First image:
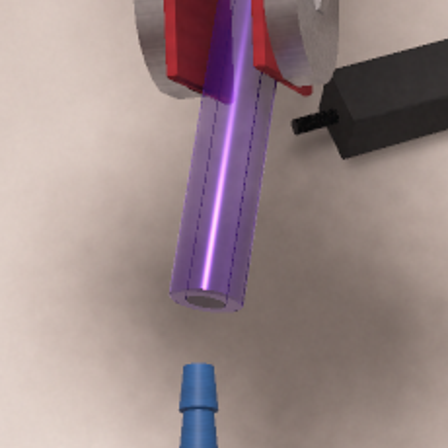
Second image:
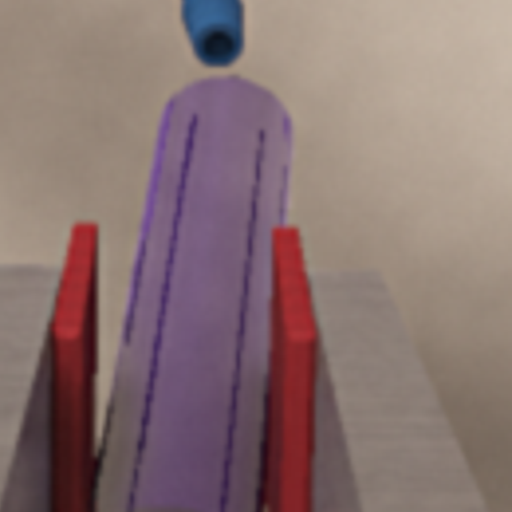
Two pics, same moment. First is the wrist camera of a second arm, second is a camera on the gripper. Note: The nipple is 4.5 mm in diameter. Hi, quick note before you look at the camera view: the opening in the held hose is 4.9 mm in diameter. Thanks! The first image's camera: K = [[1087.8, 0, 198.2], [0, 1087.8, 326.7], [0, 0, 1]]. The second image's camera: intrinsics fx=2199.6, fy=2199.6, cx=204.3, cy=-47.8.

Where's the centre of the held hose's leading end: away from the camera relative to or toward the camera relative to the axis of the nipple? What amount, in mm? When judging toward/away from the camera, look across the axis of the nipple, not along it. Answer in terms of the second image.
Away, 1.8 mm

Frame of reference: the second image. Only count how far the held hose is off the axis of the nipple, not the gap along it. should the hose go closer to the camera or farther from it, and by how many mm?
closer to the camera, 1.8 mm

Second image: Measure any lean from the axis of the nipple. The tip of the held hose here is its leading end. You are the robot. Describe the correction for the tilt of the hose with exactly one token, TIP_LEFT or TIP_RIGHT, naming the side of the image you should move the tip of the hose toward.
TIP_LEFT

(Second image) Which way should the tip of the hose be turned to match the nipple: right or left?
Left
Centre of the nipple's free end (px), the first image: (198, 367)
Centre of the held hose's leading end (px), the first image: (205, 302)
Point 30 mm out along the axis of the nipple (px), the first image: (198, 130)
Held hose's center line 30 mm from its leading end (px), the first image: (242, 72)
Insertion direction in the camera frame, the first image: [0.00, 0.95, -0.30]
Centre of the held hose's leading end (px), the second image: (226, 132)
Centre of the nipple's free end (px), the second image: (218, 45)
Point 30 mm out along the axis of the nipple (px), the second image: (266, 305)
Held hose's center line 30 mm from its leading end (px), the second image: (187, 426)
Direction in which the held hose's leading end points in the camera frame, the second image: [0.08, -0.45, 0.89]
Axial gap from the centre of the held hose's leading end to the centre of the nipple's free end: 8.4 mm
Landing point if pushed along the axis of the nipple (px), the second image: (215, 68)
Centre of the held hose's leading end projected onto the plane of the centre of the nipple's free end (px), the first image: (205, 370)

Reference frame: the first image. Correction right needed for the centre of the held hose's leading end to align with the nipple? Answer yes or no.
No

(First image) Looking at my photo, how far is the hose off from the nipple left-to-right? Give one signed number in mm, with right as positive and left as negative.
+0.8 mm
